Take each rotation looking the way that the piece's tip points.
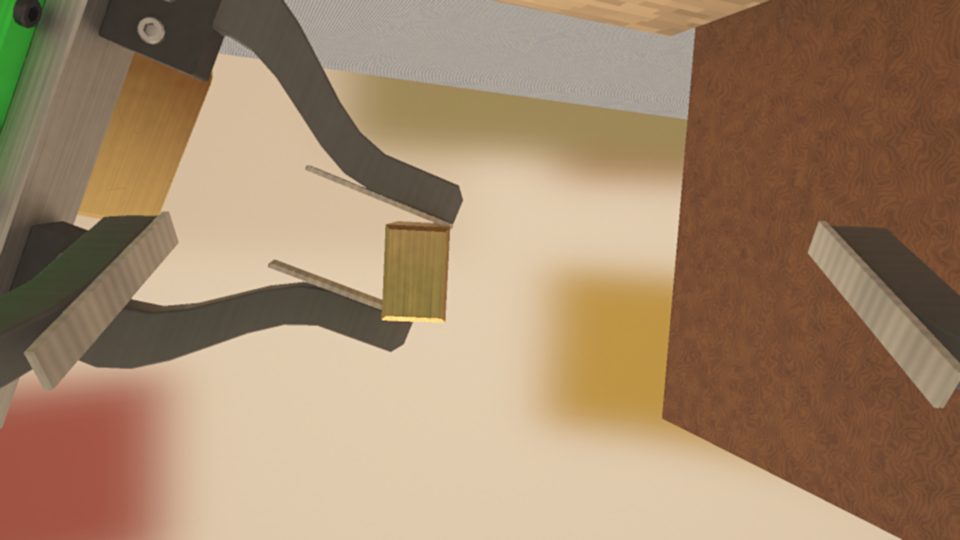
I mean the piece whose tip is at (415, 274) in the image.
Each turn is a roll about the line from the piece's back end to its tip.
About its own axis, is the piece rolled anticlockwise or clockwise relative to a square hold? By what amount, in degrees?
Clockwise, 19.4°
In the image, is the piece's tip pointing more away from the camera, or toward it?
Toward
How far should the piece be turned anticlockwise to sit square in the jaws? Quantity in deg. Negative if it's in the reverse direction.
19.4
